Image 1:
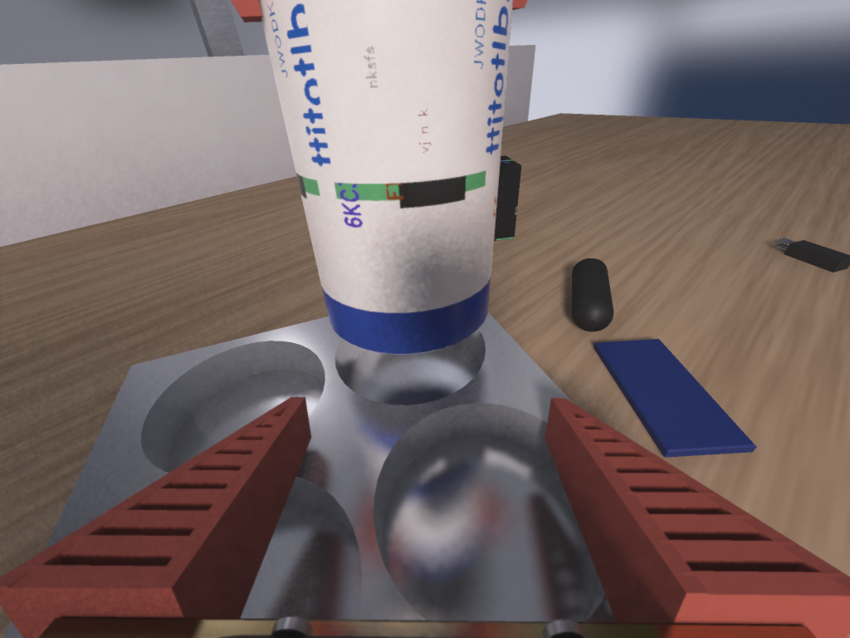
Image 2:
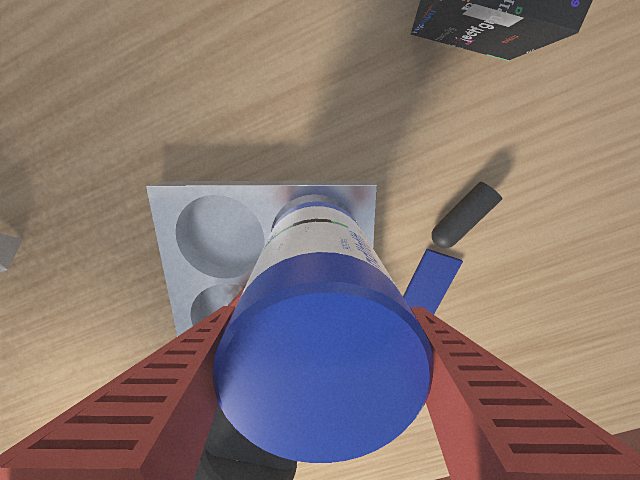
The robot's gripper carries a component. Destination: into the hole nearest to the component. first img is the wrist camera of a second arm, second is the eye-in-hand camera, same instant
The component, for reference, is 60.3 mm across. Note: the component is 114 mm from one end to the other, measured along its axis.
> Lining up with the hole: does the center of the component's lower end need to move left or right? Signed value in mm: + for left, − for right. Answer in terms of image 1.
1.2
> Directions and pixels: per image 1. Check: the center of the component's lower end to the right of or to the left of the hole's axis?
Right
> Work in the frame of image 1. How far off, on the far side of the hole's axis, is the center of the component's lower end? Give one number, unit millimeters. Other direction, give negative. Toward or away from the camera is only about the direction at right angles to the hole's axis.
0.7
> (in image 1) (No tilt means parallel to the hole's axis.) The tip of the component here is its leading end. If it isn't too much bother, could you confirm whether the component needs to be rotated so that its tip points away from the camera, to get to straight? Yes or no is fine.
Yes
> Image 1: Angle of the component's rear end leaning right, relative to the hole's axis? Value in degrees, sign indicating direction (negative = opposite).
2
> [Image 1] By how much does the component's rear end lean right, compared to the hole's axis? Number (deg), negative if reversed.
2
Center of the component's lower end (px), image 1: (409, 308)
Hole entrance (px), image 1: (410, 346)
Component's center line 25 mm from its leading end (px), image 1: (404, 247)
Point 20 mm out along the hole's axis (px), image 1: (405, 306)
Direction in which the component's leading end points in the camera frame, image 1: [0.03, 0.83, 0.55]
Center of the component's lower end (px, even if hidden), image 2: (316, 247)
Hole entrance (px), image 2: (315, 238)
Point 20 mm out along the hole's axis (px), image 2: (314, 249)
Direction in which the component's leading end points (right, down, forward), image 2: [-0.03, -0.30, 0.95]
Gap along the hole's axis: 18.4 mm
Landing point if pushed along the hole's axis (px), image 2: (316, 238)
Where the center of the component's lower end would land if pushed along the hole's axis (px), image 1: (412, 344)
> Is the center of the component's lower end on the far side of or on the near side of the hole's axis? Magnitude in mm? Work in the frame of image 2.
0.5 mm to the near side
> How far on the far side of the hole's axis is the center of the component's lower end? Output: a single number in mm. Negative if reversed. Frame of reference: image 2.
-0.5
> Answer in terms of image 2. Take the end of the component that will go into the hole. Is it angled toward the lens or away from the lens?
Away from the lens
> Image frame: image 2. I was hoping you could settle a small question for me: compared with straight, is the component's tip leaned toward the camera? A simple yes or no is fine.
No
